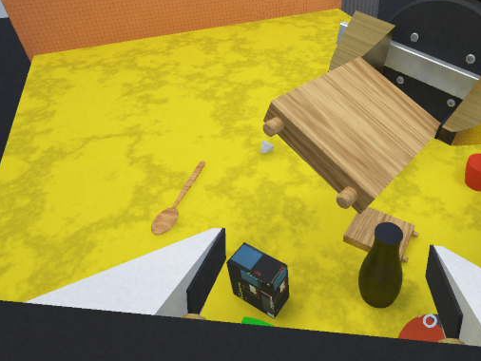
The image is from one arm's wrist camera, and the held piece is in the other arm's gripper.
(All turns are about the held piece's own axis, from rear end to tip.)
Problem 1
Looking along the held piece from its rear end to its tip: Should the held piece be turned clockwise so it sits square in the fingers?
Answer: Yes
